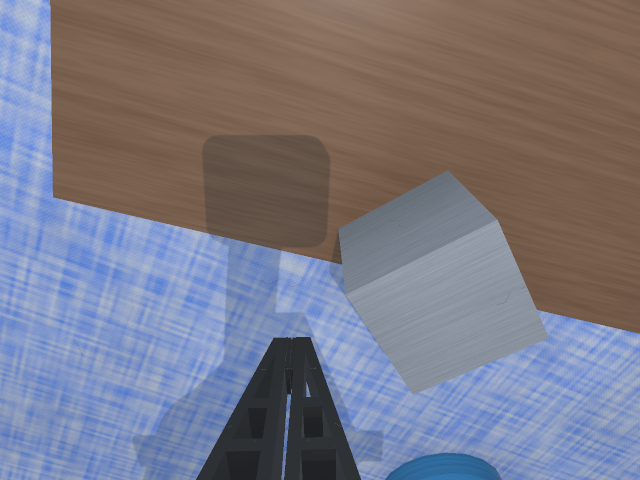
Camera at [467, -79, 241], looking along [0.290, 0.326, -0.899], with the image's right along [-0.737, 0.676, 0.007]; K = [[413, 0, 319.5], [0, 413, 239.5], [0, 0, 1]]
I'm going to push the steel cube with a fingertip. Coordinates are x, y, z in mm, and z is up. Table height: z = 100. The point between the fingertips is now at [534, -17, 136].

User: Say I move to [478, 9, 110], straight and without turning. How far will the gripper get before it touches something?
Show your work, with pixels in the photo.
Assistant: Path of the gripper's tip: [292, 349] to [457, 260]
Height above the table: 36 mm to 10 mm
After 19 mm, a finger hits the steel cube at [376, 336].
Answer: About 19 mm
